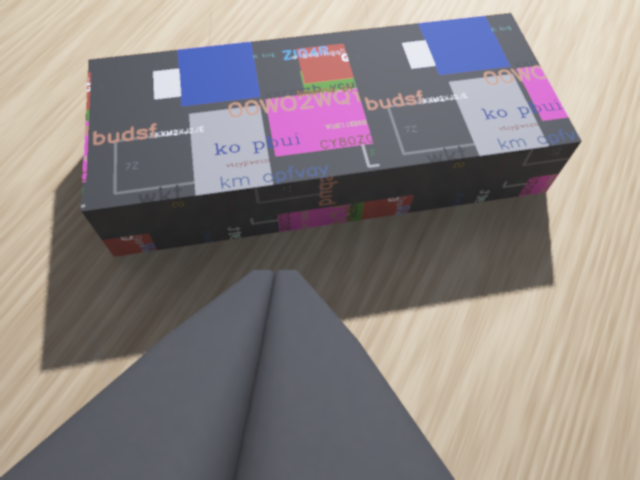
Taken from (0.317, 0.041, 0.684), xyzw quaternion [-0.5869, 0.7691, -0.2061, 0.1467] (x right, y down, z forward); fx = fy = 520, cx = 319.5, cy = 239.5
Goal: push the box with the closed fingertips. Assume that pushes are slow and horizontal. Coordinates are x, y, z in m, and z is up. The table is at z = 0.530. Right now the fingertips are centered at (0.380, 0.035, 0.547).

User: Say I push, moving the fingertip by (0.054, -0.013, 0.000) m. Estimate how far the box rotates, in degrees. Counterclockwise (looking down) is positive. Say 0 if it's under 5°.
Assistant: -15

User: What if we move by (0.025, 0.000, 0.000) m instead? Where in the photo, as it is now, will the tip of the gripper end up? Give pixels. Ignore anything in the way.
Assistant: (257, 213)
